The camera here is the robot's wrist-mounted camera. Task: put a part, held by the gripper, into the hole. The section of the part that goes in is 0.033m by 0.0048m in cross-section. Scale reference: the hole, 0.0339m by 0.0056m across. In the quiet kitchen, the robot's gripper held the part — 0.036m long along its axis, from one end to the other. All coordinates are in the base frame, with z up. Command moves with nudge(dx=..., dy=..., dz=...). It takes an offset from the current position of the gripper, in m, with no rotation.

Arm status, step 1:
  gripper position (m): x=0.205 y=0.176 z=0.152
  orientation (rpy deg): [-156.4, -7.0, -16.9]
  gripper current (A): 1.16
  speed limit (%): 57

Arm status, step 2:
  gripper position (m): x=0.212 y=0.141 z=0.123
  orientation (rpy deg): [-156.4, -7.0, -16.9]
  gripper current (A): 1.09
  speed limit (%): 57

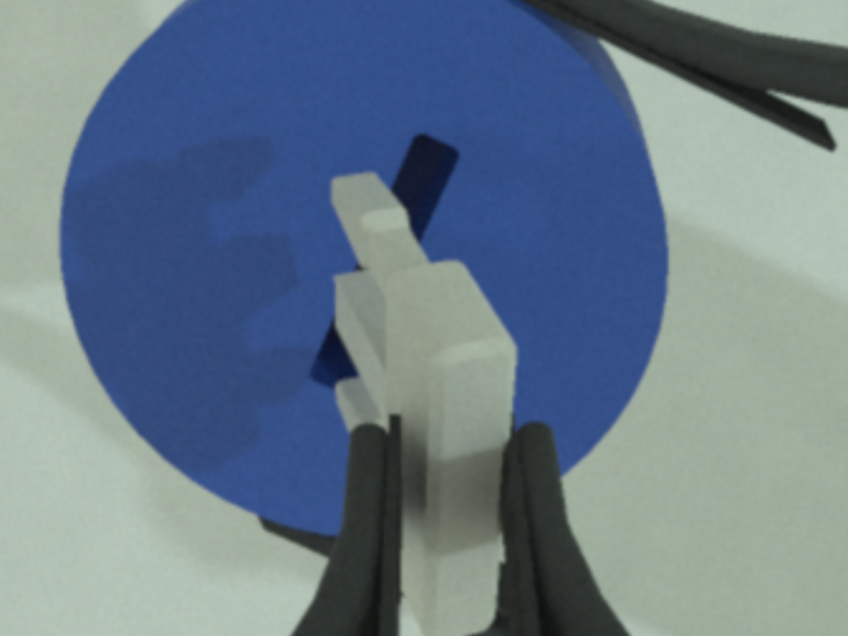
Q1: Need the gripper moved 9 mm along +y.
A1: nudge(dx=0.000, dy=0.009, dz=0.000)

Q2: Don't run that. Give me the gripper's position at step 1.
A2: x=0.205 y=0.176 z=0.152

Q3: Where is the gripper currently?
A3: x=0.212 y=0.141 z=0.123
